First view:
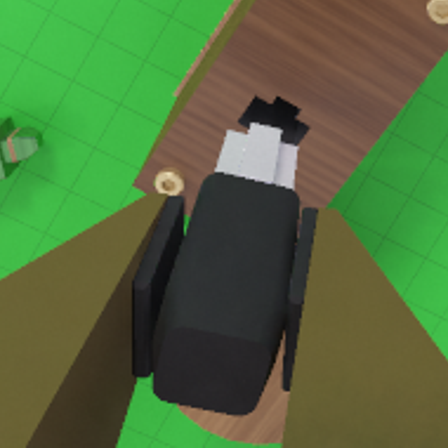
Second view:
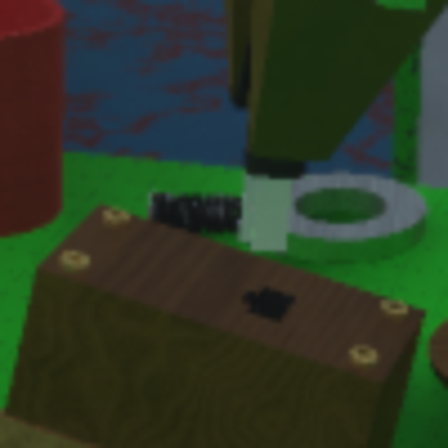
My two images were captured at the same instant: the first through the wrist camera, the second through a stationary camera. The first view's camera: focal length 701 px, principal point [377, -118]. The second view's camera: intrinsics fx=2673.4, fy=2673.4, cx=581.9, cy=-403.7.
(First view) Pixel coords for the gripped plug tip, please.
[258, 155]

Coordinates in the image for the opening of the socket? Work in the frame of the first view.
[273, 124]

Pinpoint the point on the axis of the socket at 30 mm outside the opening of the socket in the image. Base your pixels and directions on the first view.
[239, 254]

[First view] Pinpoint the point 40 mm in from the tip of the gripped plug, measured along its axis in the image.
[213, 361]

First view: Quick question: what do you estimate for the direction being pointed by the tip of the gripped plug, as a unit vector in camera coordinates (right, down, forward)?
[-0.05, -0.16, 0.99]

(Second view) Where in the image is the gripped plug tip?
[268, 239]

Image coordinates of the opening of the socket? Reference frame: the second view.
[271, 304]

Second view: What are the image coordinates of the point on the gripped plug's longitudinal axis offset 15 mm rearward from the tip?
[275, 164]

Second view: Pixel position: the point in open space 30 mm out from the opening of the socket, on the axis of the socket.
[306, 160]

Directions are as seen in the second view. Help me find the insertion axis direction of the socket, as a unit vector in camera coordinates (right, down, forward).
[-0.24, 0.95, 0.19]

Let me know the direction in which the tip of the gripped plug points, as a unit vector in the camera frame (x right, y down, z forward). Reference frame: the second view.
[-0.10, 0.98, 0.18]

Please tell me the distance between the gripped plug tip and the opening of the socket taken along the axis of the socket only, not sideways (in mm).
14 mm

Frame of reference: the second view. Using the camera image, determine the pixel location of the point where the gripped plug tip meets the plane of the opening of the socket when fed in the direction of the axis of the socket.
[252, 304]

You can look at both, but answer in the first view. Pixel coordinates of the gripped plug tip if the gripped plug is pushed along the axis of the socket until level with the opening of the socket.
[272, 106]

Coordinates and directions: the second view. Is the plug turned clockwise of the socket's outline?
No.

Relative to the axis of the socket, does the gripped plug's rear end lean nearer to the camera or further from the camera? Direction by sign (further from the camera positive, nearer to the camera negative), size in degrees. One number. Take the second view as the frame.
1

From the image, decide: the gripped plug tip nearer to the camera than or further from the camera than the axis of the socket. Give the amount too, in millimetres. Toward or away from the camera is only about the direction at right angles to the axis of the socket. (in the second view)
nearer, 2 mm

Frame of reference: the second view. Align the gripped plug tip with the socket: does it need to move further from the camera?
yes

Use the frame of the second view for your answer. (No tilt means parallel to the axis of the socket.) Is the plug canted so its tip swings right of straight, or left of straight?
Right

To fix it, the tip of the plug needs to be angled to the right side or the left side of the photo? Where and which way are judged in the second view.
It needs to be angled to the left side.

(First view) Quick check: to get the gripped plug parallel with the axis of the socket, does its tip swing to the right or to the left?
right
